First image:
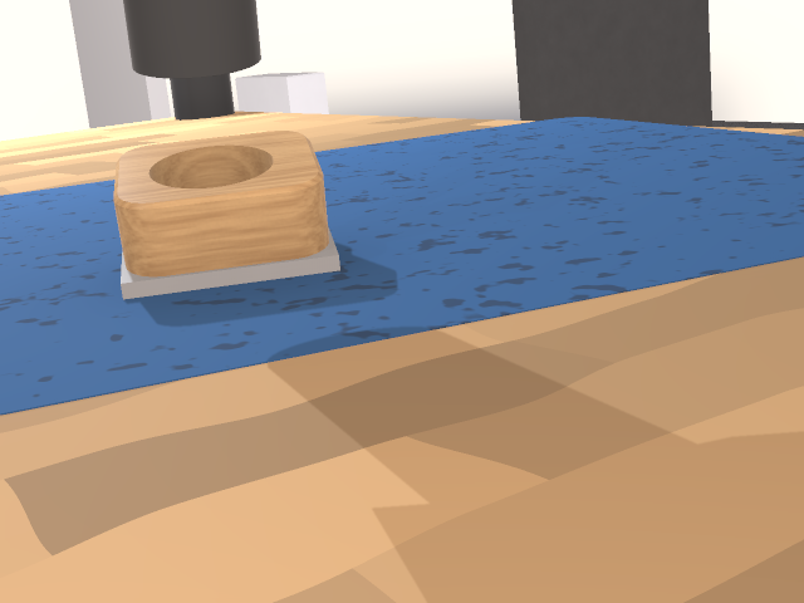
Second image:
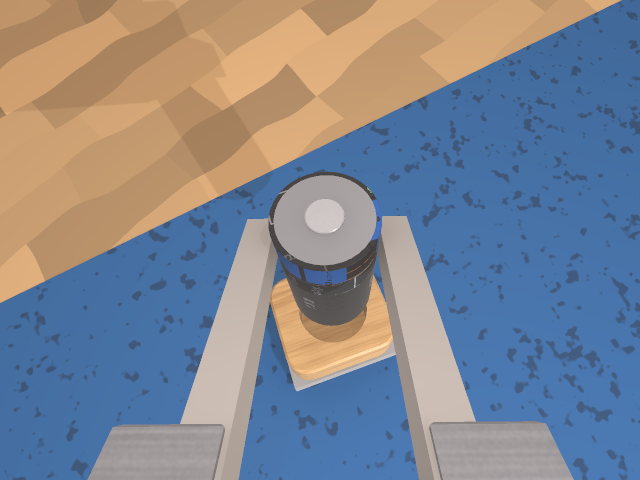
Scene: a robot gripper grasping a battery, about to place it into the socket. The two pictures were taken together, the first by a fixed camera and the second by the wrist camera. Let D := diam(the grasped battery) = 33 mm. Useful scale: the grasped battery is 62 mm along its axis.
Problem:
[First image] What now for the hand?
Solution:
It's lined up and straight, so guide it straight in.
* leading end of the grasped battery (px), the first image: [197, 63]
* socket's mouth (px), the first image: [211, 165]
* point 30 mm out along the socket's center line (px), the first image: [196, 56]
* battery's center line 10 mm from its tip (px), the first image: [192, 24]
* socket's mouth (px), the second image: [332, 308]
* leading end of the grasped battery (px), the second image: [331, 287]
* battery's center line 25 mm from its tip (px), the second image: [329, 265]
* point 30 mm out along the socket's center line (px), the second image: [331, 285]
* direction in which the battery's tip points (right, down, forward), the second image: [0.05, 0.47, 0.88]
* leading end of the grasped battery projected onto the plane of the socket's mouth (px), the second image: [332, 308]
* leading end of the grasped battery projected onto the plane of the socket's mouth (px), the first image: [211, 165]
